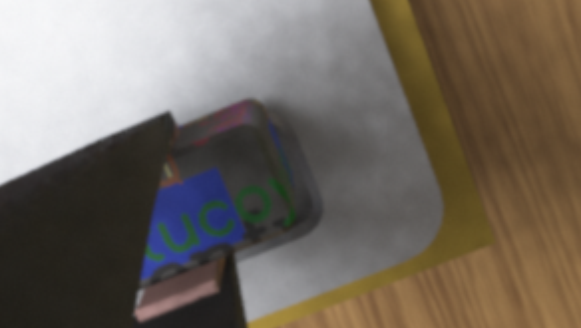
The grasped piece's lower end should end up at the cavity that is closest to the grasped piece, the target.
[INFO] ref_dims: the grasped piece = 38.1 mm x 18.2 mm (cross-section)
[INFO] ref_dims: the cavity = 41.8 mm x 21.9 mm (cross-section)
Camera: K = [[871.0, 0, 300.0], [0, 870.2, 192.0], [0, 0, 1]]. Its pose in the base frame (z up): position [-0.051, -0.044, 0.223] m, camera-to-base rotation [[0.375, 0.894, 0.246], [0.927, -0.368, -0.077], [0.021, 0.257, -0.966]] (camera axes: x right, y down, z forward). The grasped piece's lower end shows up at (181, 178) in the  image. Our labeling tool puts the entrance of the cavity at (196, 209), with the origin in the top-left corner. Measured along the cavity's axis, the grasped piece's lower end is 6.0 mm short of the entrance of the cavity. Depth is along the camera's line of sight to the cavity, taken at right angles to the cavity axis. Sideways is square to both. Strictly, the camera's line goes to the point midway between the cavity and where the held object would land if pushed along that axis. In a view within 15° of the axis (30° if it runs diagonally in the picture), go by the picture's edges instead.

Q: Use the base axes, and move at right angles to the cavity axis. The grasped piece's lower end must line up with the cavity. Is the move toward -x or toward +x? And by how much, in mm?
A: +x, 7.6 mm
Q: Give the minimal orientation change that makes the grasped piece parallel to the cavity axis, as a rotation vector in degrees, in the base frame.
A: [0, 0, 0]
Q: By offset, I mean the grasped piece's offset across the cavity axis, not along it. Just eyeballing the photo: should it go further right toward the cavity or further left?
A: It should go further right.
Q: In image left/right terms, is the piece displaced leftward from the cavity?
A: Yes
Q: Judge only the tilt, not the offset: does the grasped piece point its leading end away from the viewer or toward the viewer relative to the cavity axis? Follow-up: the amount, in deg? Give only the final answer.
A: 0°
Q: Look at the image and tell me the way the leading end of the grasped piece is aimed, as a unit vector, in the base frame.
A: [0.00, 0.00, -1.00]
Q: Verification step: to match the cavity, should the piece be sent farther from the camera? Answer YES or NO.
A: YES
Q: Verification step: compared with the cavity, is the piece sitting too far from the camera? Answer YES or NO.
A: NO
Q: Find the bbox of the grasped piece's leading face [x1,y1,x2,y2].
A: [70, 99, 291, 254]
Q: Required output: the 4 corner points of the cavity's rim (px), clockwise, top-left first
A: (70, 198), (276, 114), (320, 219), (120, 298)
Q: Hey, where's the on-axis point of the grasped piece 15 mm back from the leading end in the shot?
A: (171, 200)
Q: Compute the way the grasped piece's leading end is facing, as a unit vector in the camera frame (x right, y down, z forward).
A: [-0.02, -0.26, 0.97]
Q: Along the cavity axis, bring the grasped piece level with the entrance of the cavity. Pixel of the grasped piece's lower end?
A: (184, 170)
